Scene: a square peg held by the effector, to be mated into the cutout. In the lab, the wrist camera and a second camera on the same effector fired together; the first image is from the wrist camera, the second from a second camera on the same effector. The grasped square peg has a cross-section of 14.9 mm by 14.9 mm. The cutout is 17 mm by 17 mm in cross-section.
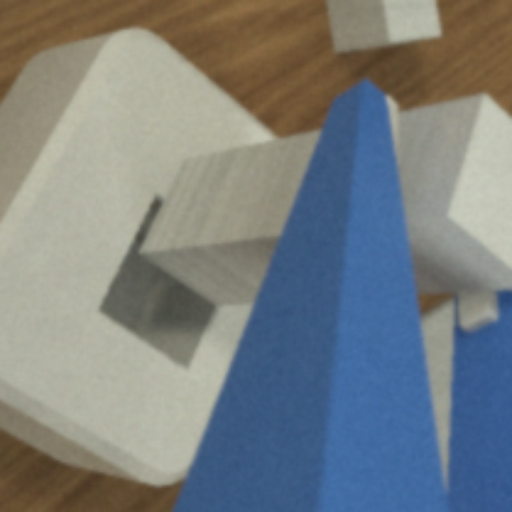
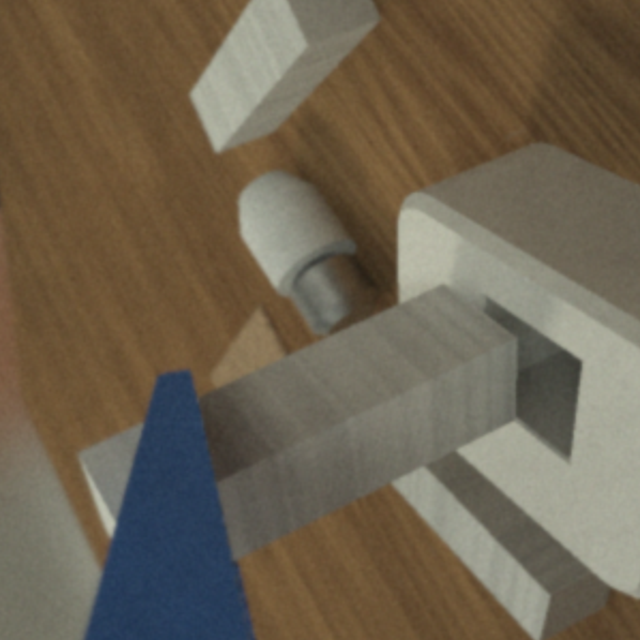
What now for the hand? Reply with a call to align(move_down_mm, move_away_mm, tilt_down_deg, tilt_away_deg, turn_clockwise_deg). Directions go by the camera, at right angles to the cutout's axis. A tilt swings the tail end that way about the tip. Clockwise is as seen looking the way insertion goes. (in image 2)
align(5.8, -5.2, 0, -4, 0)
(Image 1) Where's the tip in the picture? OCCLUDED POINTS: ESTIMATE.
(200, 232)
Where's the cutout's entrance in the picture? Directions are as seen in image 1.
(173, 282)
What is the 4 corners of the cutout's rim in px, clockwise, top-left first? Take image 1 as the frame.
(157, 197), (239, 258), (190, 368), (100, 310)
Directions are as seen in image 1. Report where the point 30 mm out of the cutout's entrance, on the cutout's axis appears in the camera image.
(321, 286)
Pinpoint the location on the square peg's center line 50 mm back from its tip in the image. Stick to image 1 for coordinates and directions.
(463, 196)
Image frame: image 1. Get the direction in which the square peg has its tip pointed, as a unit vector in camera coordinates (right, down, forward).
[-0.68, 0.23, 0.70]
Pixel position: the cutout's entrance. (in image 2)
(524, 377)
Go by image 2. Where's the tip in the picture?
(479, 350)
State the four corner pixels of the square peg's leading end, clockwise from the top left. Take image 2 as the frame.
(444, 283), (516, 338), (515, 419), (447, 361)
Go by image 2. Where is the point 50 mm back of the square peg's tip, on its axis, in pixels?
(157, 505)
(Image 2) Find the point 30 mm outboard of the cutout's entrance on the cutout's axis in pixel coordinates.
(333, 469)
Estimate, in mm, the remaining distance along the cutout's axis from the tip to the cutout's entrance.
1 mm
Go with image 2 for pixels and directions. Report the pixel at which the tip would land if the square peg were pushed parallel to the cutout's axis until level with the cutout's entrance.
(484, 348)
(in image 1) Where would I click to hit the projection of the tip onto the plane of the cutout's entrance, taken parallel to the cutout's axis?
(196, 232)
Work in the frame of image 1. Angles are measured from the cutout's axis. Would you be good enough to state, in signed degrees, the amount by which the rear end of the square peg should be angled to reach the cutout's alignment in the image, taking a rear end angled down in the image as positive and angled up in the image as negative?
+4°
